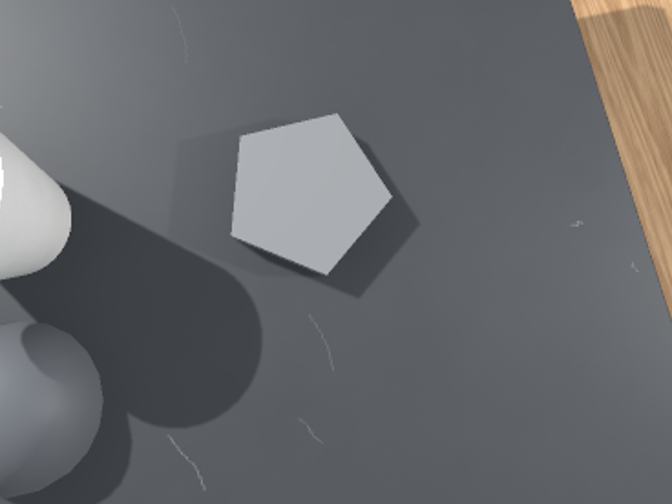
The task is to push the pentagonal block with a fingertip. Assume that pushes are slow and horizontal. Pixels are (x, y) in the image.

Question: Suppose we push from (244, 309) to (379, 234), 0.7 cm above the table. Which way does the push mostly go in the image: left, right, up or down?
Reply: right

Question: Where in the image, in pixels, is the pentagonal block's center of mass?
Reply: (305, 193)

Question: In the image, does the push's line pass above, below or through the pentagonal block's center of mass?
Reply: Below it

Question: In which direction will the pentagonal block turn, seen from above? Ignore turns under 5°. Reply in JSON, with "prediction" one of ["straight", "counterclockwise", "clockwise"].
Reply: {"prediction": "counterclockwise"}
